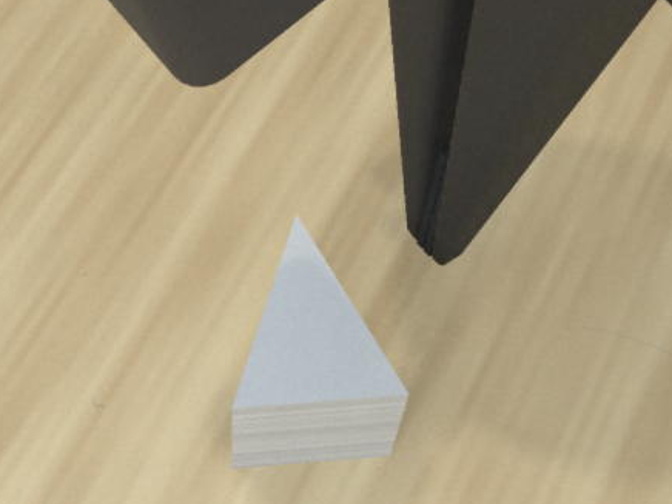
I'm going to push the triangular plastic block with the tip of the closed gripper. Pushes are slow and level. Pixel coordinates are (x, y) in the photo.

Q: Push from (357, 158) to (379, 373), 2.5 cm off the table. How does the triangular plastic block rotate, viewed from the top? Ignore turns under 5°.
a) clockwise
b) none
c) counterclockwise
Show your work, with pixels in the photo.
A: In the photo, it goes mostly down.
The center of mass is at (307, 370). Projected to the push's height, it's at (310, 350).
The push's line passes right of the center of mass.
Pushing down, right of the center of mass, turns it clockwise.
Answer: a
